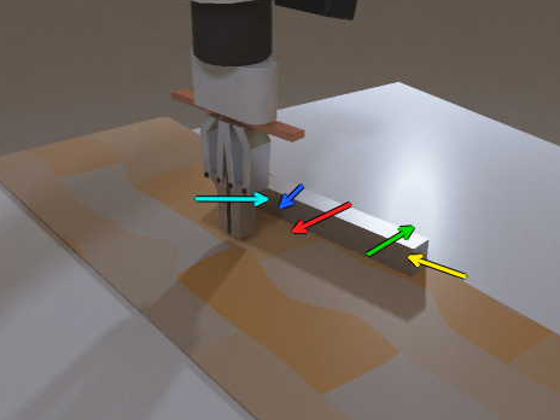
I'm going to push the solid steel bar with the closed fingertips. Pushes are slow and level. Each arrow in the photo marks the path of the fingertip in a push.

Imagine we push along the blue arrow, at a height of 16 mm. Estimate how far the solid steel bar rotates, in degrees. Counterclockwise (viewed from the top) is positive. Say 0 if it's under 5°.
18
